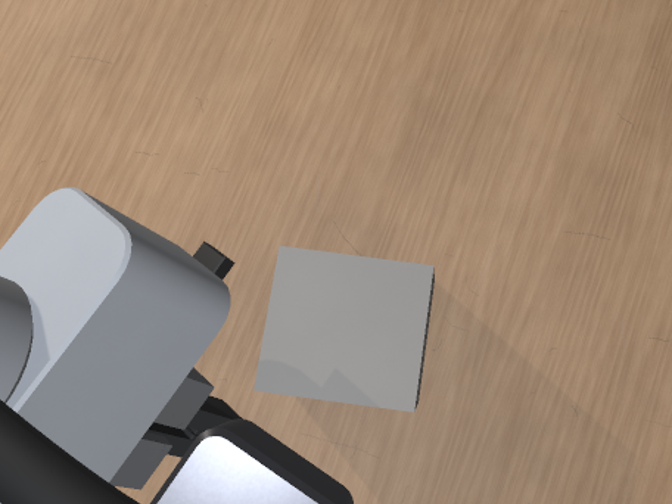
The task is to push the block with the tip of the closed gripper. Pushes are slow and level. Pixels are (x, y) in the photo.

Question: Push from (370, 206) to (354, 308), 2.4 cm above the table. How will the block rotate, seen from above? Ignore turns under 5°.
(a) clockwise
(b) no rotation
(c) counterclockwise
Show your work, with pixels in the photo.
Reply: In the photo, it goes mostly down.
The center of mass is at (353, 329).
The push's line passes through the center of mass.
Pushing down, through the center of mass, slides it with almost no turn.
Answer: b
